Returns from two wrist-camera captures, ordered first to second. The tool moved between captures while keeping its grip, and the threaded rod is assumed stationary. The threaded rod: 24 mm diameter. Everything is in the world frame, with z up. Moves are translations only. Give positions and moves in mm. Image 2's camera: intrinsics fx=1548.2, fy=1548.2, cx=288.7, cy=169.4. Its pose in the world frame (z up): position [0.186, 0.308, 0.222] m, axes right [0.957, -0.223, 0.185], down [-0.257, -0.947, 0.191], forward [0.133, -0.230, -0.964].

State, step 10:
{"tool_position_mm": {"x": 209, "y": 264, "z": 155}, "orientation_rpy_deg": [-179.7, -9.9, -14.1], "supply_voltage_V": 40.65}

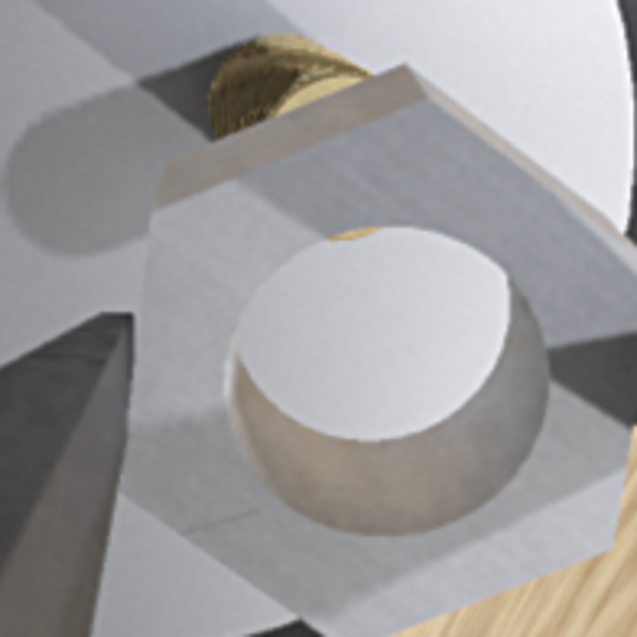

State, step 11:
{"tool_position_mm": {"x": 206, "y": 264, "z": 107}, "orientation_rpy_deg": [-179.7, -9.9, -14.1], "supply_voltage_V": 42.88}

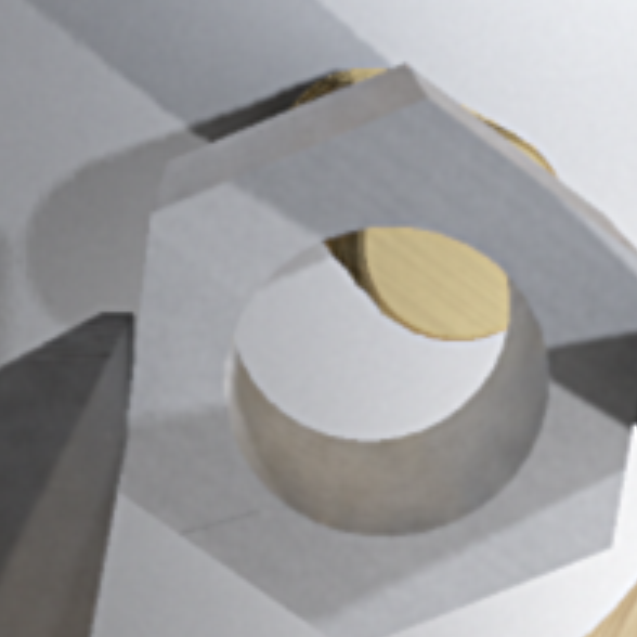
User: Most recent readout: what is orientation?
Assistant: [-179.7, -9.9, -14.1]
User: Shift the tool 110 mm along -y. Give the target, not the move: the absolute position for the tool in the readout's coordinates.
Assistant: {"x": 206, "y": 154, "z": 107}
